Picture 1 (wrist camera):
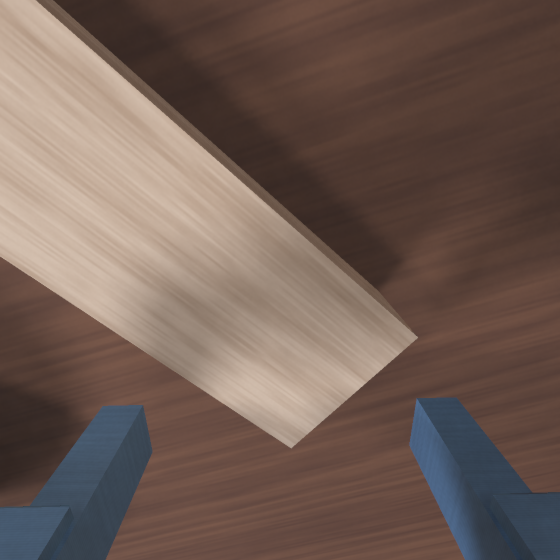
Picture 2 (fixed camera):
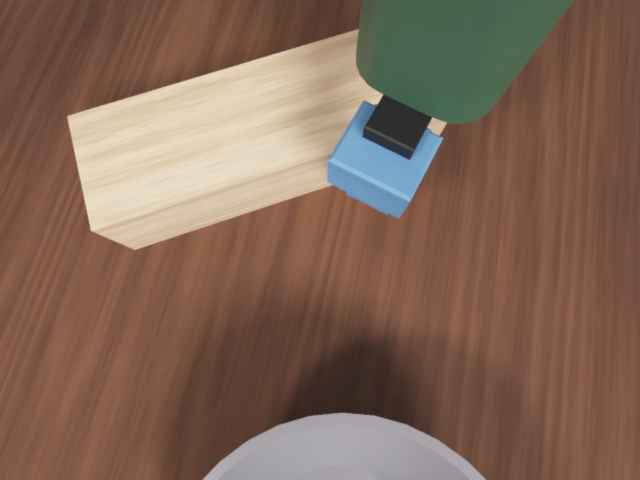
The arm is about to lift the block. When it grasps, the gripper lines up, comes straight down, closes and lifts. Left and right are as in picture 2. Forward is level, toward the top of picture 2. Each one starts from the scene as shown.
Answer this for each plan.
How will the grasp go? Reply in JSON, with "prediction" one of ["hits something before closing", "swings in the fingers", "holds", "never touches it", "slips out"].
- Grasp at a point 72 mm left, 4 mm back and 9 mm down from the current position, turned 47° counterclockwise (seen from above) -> {"prediction": "holds"}
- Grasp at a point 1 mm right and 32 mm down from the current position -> {"prediction": "slips out"}
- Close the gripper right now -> {"prediction": "never touches it"}
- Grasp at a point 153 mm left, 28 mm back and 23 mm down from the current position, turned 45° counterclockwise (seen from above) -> {"prediction": "holds"}
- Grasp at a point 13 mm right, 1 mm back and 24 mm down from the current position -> {"prediction": "slips out"}
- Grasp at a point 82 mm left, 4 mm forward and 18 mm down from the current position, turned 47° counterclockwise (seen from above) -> {"prediction": "holds"}
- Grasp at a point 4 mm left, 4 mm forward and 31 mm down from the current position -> {"prediction": "slips out"}
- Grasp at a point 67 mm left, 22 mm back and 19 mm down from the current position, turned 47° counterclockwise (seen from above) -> {"prediction": "hits something before closing"}
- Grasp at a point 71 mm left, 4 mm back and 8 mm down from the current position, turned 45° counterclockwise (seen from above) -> {"prediction": "holds"}
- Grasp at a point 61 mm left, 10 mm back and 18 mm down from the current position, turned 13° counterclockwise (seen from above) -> {"prediction": "hits something before closing"}
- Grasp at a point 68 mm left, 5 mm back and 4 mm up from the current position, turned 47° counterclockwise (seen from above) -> {"prediction": "never touches it"}
